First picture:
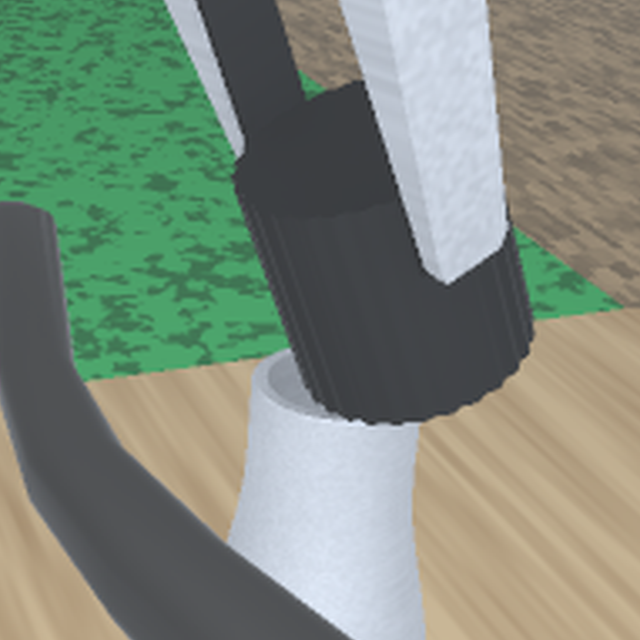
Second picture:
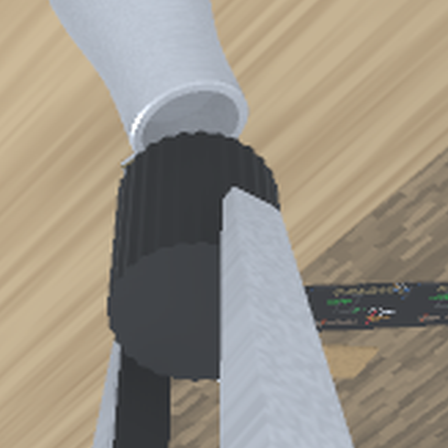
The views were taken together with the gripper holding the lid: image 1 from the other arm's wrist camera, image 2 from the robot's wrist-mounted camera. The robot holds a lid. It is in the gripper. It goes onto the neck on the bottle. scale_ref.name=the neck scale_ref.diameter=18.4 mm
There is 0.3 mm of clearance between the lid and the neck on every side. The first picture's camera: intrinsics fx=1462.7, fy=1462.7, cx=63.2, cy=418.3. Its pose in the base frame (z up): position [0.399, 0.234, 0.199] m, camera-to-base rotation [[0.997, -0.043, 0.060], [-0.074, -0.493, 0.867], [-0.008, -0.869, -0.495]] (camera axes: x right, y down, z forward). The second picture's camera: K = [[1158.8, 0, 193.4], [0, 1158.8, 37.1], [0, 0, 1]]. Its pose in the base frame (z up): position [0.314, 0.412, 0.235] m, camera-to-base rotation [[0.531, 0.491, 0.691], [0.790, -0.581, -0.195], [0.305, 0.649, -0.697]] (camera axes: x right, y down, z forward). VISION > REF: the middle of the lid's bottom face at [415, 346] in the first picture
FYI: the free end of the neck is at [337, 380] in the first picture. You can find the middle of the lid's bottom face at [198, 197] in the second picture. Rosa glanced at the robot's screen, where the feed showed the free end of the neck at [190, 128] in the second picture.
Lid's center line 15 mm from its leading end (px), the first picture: [380, 229]
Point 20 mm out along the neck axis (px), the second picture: [235, 231]
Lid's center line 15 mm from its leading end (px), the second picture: [198, 264]
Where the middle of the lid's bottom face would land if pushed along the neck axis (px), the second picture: [184, 166]
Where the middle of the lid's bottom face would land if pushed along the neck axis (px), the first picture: [408, 401]
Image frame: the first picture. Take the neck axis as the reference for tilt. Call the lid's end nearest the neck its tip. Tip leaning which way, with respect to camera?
Away from the camera.
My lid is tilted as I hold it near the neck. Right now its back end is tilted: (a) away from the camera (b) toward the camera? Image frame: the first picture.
b
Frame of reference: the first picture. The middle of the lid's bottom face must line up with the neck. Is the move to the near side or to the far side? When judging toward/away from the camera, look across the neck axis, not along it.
Far side
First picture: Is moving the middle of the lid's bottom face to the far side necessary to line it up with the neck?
Yes
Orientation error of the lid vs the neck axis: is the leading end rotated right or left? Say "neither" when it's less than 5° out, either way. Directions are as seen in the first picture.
Right
